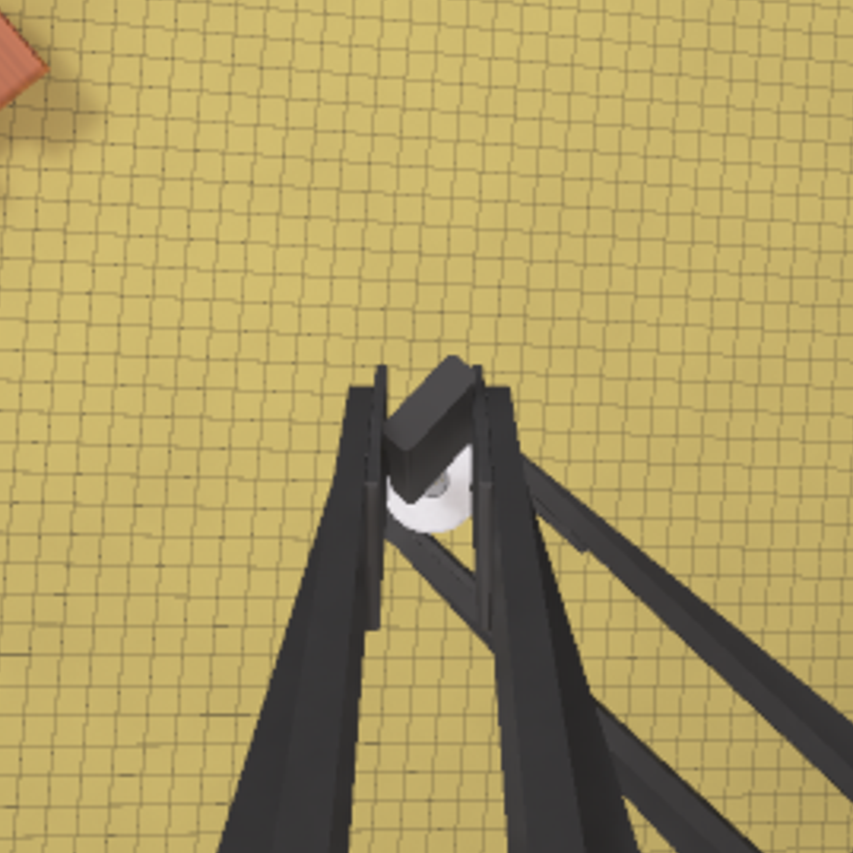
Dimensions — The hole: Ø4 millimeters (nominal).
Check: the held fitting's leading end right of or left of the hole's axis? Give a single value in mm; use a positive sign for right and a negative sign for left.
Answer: -0.1
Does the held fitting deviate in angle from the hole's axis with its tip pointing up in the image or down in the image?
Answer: Down
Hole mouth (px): (431, 480)
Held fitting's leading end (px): (431, 481)
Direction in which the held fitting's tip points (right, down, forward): [0.01, 0.47, 0.88]
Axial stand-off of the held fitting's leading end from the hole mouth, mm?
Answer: Can't tell exactly from nearly end-on: about 0 to 14 mm. A look from the side would settle it.
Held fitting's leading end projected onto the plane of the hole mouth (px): (431, 479)
